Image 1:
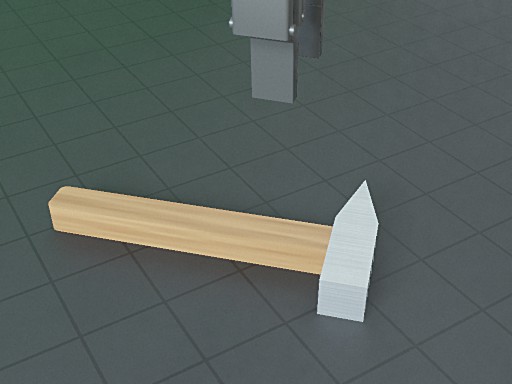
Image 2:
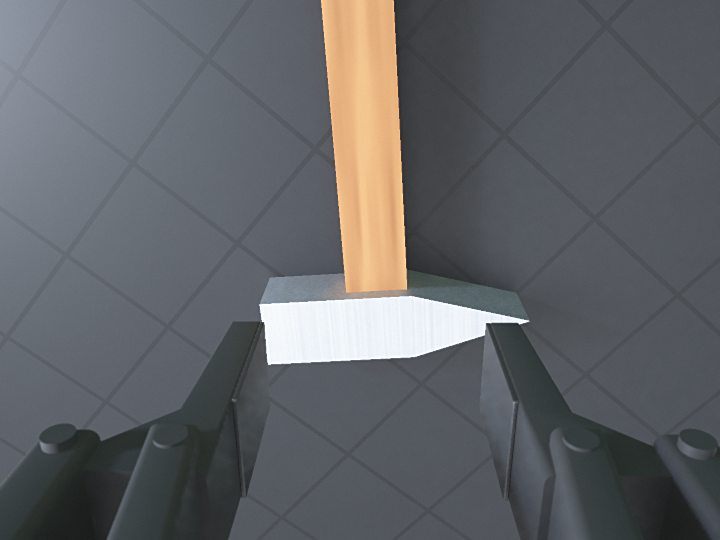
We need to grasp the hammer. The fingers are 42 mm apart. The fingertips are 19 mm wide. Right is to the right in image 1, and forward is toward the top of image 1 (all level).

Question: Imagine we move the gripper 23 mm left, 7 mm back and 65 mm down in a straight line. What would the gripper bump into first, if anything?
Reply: Nothing
